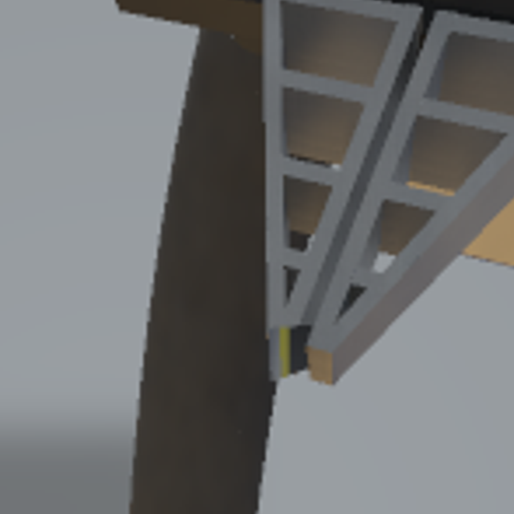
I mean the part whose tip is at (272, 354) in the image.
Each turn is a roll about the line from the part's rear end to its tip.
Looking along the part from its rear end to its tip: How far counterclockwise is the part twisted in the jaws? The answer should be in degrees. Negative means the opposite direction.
-20
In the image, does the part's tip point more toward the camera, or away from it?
Toward
